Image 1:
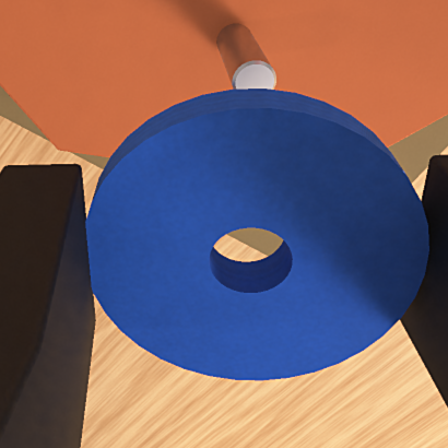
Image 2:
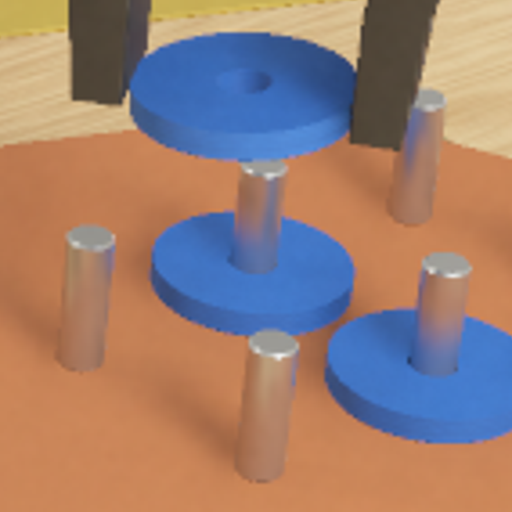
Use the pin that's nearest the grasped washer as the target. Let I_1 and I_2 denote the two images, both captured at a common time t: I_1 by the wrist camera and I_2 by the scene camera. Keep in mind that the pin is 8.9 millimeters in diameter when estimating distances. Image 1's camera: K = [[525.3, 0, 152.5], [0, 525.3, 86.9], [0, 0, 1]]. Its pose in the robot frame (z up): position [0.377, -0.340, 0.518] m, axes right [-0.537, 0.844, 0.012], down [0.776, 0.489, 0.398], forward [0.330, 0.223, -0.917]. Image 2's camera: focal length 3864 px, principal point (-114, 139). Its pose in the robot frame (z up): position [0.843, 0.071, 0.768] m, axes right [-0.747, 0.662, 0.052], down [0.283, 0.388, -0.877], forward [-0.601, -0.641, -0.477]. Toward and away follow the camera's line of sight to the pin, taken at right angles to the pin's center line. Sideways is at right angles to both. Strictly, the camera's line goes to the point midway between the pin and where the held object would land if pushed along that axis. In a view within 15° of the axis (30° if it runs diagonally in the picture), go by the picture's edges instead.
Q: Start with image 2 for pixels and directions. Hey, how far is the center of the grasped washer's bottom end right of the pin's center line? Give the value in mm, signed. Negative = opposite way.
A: -9.4

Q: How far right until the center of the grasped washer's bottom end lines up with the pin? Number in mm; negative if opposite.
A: 9.4
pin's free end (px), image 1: (254, 82)
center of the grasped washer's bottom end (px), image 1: (246, 231)
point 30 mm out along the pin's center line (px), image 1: (293, 161)
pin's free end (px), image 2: (273, 341)
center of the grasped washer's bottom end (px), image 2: (244, 109)
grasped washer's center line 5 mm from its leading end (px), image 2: (244, 82)
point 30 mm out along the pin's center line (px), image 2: (291, 190)
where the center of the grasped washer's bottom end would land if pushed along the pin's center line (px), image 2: (219, 334)
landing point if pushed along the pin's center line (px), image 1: (207, 87)
